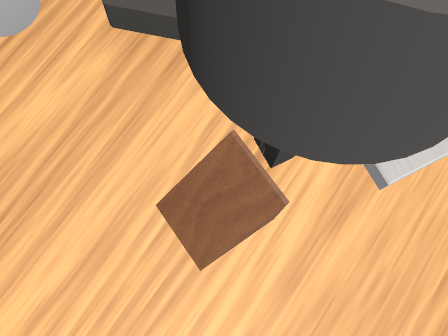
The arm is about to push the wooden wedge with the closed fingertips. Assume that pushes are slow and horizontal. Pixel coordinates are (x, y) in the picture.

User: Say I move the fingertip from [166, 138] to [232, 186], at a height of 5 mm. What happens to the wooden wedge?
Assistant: It slides, and turns clockwise by about 15° (seen from above).
